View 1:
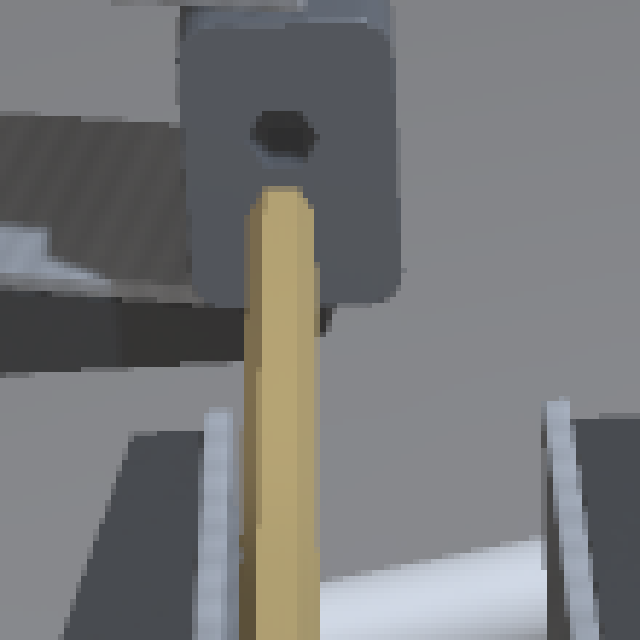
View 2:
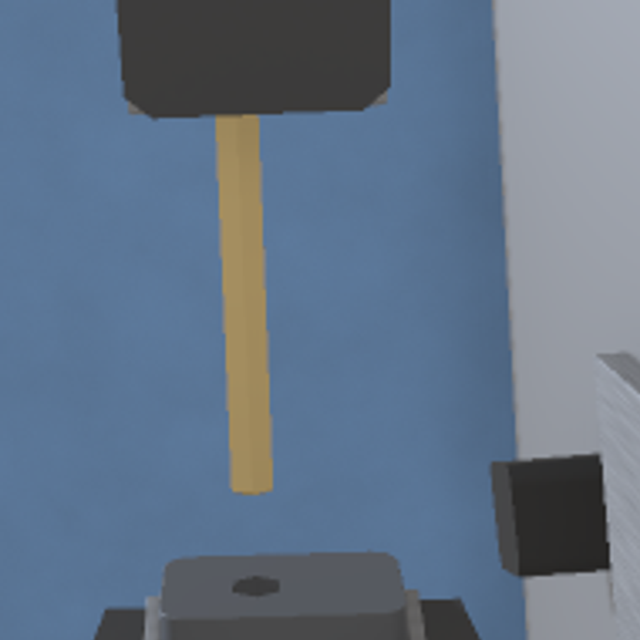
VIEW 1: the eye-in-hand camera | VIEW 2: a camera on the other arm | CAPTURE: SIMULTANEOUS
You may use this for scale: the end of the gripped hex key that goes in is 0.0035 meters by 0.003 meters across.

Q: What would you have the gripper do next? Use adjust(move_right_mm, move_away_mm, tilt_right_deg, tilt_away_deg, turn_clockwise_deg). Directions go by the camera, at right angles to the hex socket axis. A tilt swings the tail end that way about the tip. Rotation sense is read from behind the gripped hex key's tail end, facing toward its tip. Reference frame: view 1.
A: adjust(0.0, 0.0, 0, 0, 0)
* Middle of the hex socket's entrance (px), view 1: (282, 139)
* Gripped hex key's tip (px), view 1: (281, 211)
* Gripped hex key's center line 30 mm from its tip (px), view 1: (278, 574)
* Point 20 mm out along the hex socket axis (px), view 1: (280, 346)
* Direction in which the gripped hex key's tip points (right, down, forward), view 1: [0.03, -0.36, 0.93]
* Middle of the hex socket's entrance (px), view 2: (256, 586)
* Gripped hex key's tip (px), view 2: (252, 488)
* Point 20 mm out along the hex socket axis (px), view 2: (245, 323)
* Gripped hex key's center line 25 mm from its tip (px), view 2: (238, 151)
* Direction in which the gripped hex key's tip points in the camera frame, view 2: [0.05, 0.98, 0.17]
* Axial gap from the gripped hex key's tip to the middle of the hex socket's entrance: 0.76 cm
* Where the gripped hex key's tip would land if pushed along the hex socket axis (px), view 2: (256, 586)
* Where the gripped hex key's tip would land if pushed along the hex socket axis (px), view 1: (282, 139)
